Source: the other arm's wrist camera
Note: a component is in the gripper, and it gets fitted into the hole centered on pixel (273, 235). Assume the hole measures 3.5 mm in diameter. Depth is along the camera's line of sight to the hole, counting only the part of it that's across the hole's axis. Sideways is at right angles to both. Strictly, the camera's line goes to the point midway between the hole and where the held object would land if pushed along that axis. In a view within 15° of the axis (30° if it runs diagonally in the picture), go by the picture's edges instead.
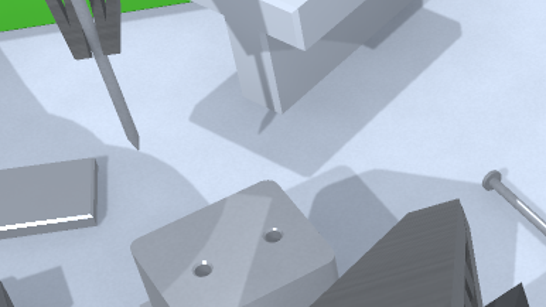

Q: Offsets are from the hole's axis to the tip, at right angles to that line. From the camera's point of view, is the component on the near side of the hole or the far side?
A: The far side.

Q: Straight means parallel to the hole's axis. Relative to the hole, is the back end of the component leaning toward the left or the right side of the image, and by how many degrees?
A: Toward the left side, 2 degrees

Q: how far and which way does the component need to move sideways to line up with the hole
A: 22 mm right
